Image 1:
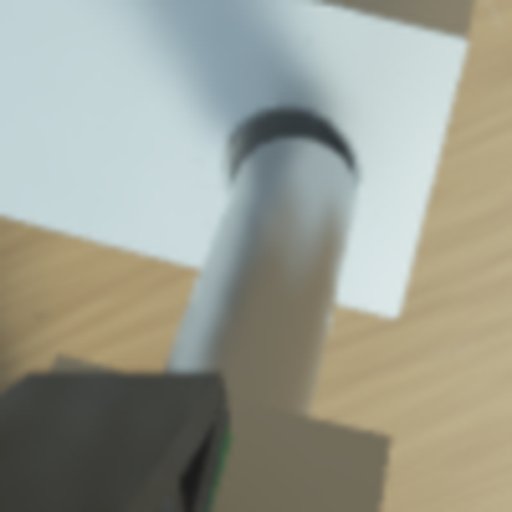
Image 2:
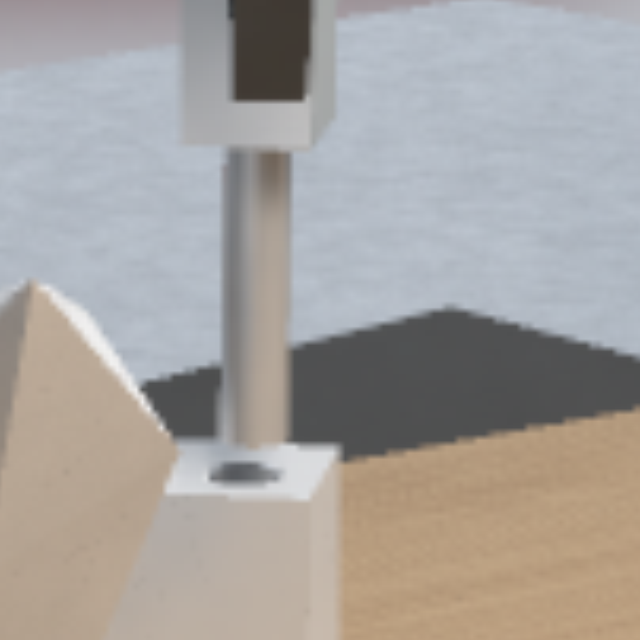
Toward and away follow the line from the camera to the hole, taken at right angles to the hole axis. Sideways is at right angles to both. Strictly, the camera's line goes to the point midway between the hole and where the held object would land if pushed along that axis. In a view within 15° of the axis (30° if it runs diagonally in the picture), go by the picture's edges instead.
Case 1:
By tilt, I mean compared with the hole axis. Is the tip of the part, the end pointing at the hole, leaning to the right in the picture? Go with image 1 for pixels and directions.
No
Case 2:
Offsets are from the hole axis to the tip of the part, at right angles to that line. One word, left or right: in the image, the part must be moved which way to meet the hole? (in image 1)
left
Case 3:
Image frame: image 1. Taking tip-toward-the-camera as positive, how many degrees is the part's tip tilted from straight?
2 degrees
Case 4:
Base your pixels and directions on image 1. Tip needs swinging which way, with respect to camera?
Away from the camera.
